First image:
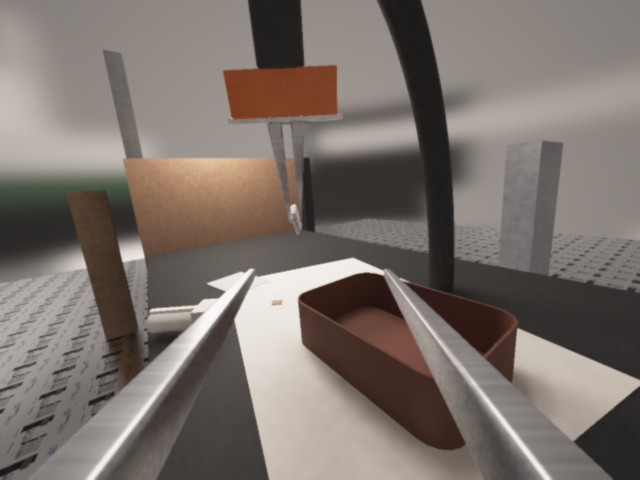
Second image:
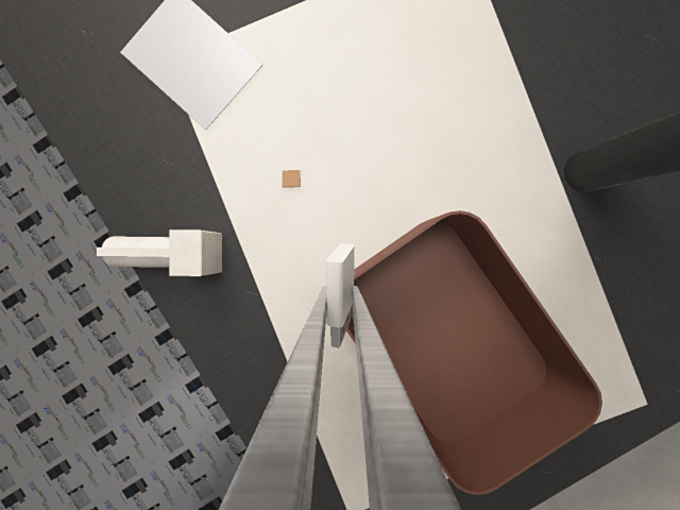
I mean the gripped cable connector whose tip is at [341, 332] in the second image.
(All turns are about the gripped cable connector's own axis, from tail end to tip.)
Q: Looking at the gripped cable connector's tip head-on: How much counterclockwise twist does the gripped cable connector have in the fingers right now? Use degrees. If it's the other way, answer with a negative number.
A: 14.2
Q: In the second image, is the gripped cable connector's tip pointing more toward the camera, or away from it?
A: away
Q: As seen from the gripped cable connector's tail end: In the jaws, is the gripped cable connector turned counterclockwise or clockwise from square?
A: clockwise
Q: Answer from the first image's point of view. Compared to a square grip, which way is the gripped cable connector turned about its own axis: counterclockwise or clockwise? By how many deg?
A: counterclockwise, 14.2°
